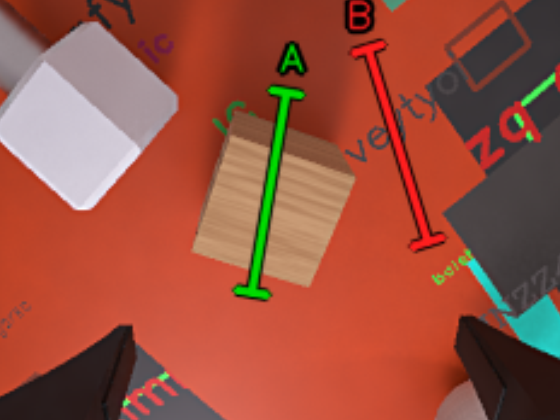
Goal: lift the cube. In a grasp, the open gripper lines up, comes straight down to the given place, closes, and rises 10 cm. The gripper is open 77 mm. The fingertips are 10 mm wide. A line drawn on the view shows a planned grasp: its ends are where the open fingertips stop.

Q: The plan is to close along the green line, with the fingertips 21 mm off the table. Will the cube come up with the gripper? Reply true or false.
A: true
